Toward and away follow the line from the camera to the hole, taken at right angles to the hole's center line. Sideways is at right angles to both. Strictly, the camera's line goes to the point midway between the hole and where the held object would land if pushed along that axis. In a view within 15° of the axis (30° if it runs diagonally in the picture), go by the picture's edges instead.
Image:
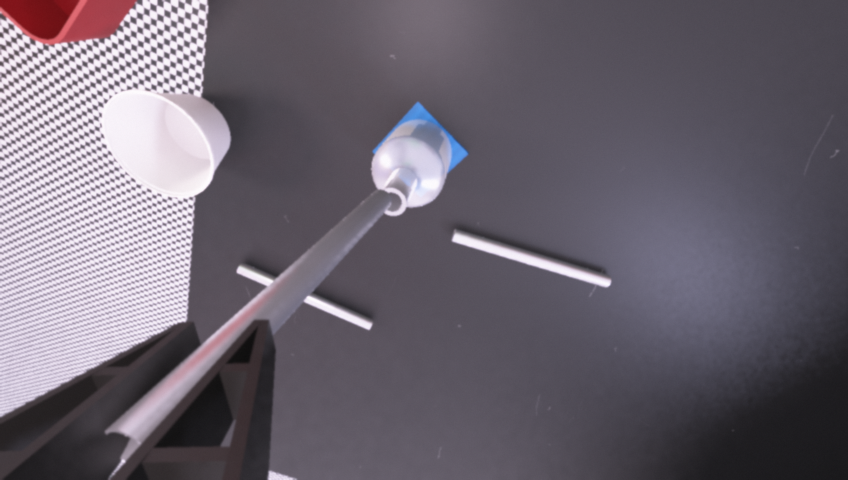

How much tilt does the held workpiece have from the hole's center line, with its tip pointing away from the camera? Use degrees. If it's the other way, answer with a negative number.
1

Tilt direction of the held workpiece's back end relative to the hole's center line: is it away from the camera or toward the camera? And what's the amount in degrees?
toward, 1 degree

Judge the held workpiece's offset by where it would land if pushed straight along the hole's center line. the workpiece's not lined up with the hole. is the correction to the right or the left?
to the right

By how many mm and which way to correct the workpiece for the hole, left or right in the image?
5 mm right

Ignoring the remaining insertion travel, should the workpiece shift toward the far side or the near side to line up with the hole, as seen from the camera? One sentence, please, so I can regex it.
It should shift toward the far side.

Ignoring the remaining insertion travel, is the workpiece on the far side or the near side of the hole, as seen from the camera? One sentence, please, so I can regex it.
It is on the near side.

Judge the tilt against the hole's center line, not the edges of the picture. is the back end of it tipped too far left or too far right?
left

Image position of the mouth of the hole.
(391,202)

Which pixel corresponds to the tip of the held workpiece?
(381,199)

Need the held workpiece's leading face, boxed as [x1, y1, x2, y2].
[371, 189, 391, 209]

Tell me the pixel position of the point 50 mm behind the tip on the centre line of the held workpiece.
(336,244)

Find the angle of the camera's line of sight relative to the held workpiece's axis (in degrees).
28 degrees

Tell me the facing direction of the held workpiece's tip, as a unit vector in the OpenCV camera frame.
[0.24, -0.43, 0.87]

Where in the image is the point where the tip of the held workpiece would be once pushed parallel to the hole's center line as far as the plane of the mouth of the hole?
(388,188)

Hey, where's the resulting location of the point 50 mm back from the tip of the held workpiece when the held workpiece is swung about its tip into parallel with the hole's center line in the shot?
(347,254)

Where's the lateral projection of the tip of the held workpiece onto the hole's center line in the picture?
(385,213)
